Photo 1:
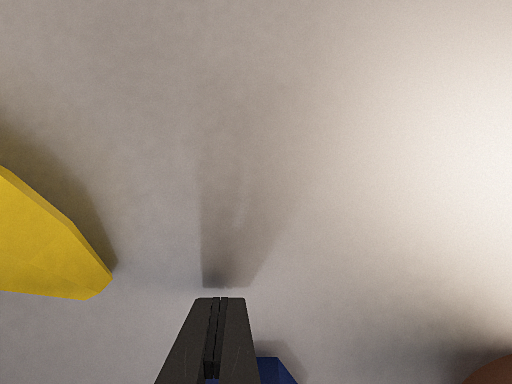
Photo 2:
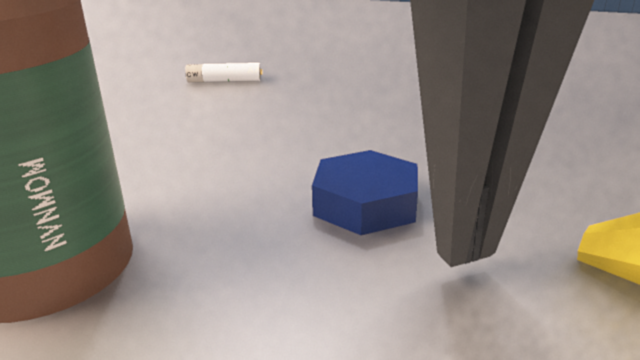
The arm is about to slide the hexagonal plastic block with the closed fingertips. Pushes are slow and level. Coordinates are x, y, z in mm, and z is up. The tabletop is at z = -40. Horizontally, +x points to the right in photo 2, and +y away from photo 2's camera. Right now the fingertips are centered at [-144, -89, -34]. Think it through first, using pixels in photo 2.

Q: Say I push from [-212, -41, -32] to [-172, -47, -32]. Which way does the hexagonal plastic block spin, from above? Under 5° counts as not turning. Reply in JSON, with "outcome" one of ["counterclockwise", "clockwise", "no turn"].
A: Center of mass: [366, 189]
Path: [251, 179] to [360, 185]
The line of the push goes through the center of mass.
That leaves almost no lever to turn it.
Answer: {"outcome": "no turn"}
